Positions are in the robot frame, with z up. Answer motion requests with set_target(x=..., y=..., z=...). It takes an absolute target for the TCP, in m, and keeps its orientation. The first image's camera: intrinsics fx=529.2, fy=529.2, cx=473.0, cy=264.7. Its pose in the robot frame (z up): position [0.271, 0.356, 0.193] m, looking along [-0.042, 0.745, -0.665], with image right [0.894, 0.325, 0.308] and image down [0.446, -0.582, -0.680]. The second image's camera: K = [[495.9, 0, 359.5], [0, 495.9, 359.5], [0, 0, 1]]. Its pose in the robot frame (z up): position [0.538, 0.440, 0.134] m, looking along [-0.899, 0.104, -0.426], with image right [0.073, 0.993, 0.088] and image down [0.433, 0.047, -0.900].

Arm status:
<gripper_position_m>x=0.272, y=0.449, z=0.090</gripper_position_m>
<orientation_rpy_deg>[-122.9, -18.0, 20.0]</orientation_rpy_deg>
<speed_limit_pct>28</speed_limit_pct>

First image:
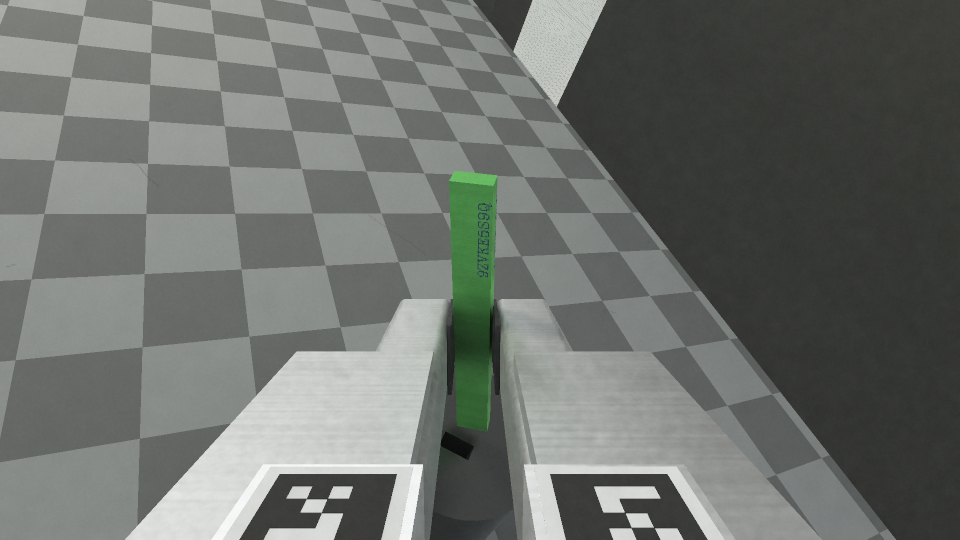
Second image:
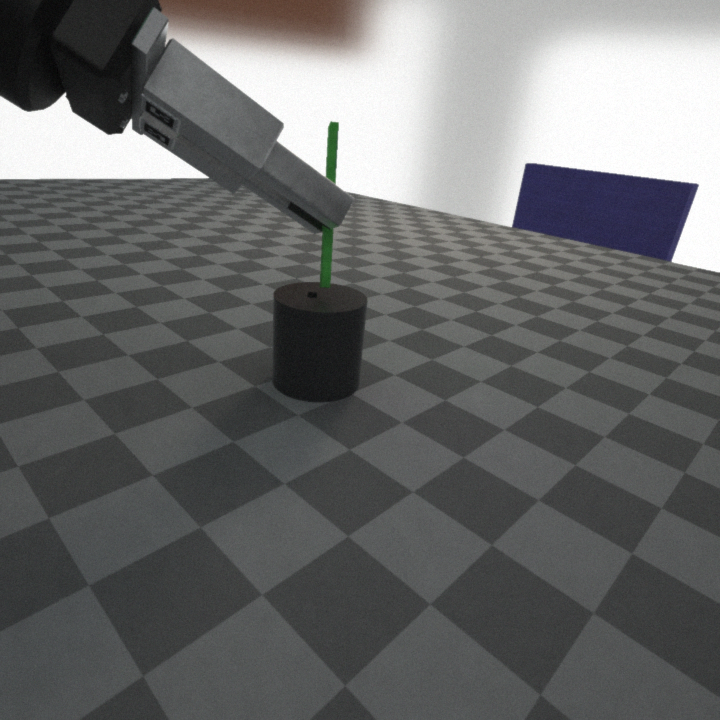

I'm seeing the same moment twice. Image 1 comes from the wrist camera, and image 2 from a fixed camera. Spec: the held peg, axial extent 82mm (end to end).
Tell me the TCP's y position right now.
0.449 m
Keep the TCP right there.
set_target(x=0.272, y=0.449, z=0.090)
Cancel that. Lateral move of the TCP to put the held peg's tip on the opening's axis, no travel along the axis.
set_target(x=0.271, y=0.443, z=0.090)
